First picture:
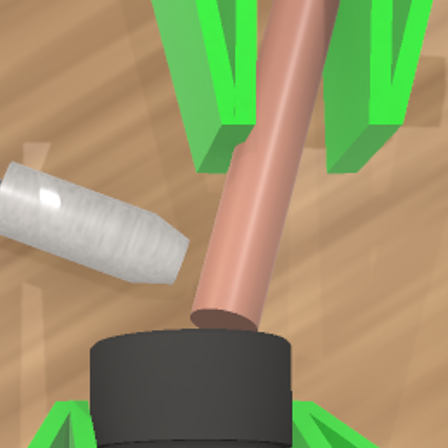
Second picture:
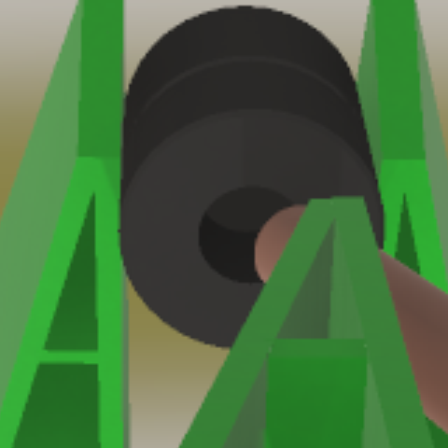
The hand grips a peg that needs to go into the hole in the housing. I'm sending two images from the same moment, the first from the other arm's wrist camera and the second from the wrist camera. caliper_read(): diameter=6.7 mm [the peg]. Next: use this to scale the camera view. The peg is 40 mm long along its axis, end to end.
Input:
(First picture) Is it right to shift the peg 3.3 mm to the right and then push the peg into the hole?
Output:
No. That move goes the wrong way. Swing the peg's back end 14° to the left and 13° nearer to the camera, pivoting on its tip. Move the peg 3.3 mm to the left. Then push it straight in.

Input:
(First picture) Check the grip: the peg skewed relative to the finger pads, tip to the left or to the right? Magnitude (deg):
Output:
Left, 16°
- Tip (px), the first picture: (223, 324)
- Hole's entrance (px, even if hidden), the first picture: (189, 345)
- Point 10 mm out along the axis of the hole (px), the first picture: (188, 243)
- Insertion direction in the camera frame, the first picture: [0.00, 1.00, -0.05]
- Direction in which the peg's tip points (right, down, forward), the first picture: [-0.27, 0.94, -0.22]
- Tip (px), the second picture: (298, 250)
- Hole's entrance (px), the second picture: (251, 235)
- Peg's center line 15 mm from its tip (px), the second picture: (374, 306)
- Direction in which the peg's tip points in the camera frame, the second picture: [-0.23, -0.28, 0.93]
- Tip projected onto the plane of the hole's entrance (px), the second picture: (297, 239)
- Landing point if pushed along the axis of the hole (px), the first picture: (224, 344)
